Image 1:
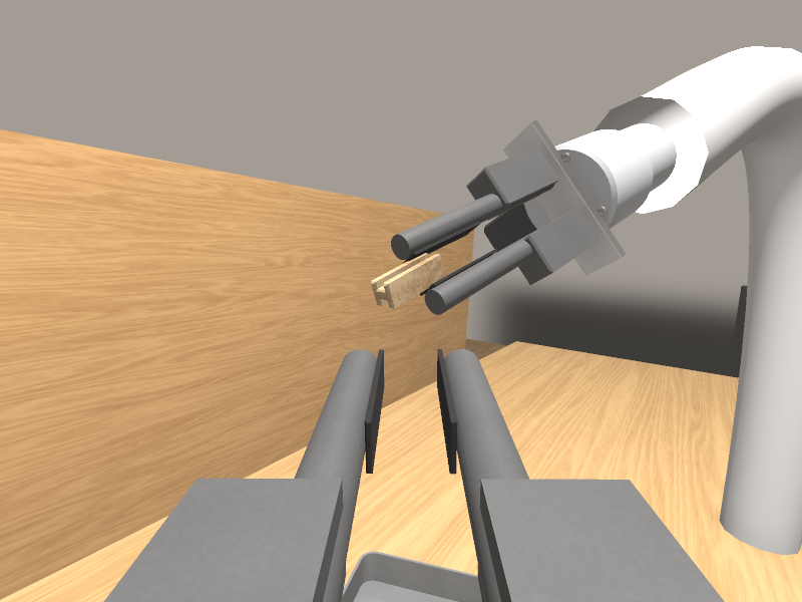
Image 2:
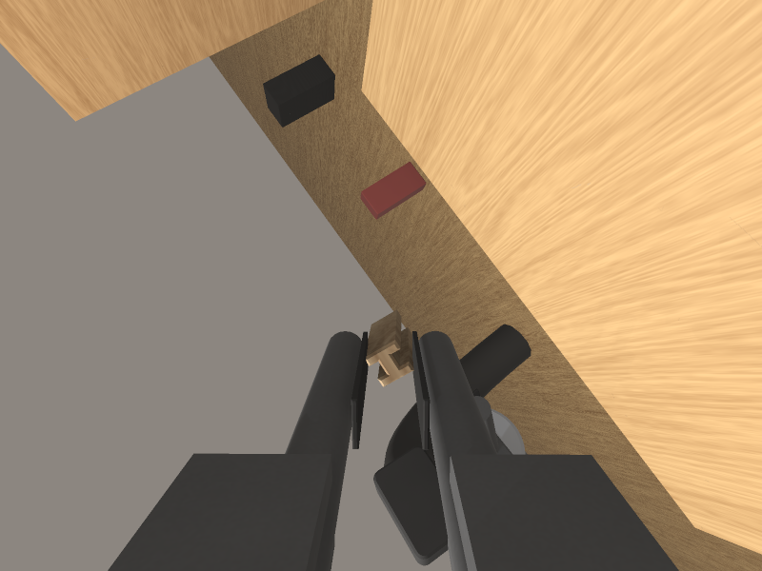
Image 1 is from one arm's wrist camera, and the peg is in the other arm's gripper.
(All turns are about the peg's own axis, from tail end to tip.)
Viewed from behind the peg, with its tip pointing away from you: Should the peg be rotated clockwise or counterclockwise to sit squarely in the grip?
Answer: Clockwise
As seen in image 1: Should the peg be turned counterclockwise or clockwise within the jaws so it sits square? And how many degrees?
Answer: Counterclockwise, 31°
